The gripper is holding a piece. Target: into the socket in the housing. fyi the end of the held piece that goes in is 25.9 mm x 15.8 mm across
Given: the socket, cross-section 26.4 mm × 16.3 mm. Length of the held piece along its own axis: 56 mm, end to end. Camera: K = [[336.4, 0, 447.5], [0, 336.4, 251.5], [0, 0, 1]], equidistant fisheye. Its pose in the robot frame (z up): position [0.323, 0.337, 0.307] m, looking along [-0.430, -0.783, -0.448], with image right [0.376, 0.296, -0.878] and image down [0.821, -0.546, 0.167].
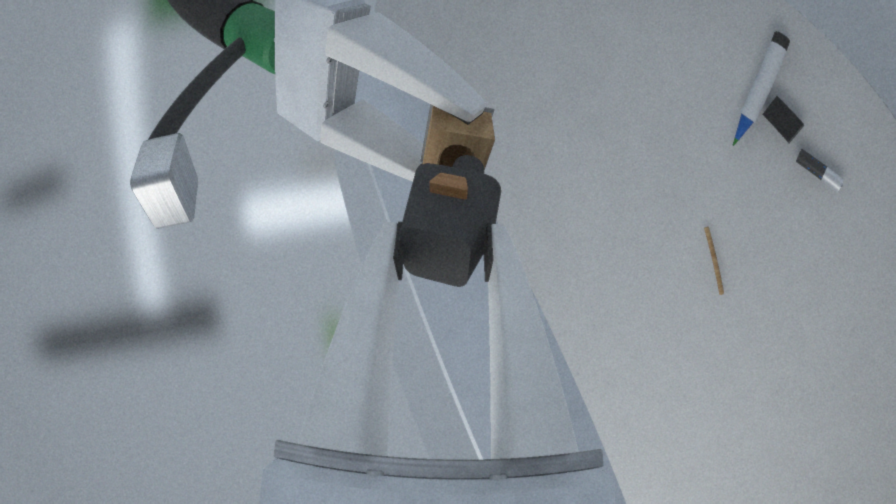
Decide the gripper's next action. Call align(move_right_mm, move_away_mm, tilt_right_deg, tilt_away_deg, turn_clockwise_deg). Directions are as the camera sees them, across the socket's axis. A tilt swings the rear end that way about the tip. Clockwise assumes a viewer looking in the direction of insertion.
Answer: align(-7.1, -2.9, 15, 4, 10)
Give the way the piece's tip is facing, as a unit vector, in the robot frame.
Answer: [-0.76, 0.03, -0.64]
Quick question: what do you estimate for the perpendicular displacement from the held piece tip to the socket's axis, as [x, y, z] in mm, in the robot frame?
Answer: [-3.2, 0.3, 7.0]
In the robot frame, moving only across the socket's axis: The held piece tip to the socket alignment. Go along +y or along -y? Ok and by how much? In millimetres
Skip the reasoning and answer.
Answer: +y, 0.3 mm
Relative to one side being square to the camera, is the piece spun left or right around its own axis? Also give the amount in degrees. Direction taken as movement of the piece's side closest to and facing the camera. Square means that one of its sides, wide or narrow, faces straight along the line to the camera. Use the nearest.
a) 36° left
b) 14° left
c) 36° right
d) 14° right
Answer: b
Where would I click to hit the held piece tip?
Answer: [469, 174]
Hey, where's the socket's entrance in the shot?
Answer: [454, 166]
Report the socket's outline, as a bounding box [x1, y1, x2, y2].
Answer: [437, 145, 473, 184]
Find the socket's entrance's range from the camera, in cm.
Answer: 17.4 cm
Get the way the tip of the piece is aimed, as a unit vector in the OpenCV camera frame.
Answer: [0.29, -0.75, 0.60]
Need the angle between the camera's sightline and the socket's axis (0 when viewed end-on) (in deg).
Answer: 40°
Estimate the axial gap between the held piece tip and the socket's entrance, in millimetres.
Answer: 3.7 mm
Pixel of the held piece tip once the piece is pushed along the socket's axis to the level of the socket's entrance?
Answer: [468, 170]
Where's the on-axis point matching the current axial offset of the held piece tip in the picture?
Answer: [454, 170]
